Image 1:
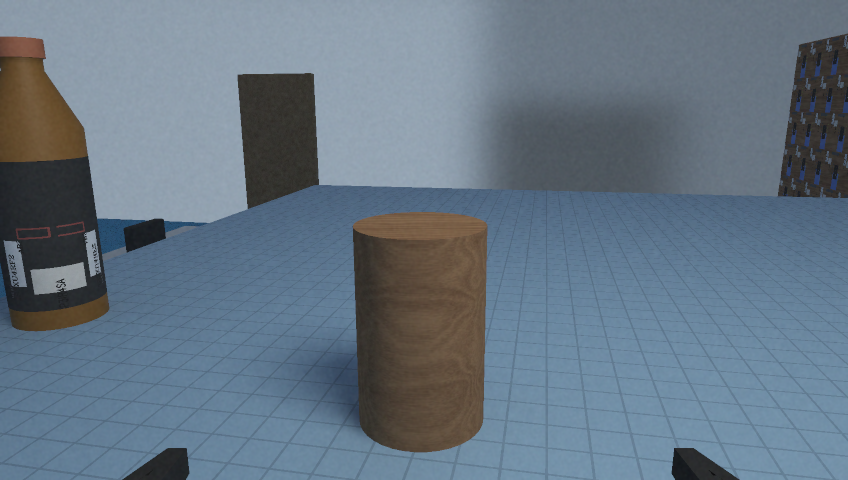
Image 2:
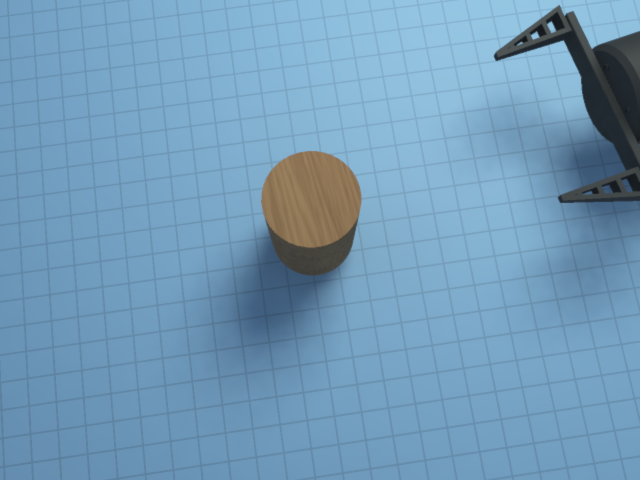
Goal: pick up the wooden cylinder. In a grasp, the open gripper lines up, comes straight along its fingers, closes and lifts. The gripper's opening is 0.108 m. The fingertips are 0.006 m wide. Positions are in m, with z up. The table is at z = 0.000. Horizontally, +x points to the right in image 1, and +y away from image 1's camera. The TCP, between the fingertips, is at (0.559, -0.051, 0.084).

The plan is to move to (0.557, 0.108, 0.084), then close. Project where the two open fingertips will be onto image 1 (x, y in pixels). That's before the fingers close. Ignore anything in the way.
(310, 265) and (530, 264)

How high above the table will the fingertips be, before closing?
0.084 m

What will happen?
It's held firmly, and lifts cleanly.

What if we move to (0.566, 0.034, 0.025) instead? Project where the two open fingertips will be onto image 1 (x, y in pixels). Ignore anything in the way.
(306, 460) and (582, 460)

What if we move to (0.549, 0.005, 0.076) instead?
(228, 376) and (565, 376)

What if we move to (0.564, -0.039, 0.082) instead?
(226, 438) and (669, 437)
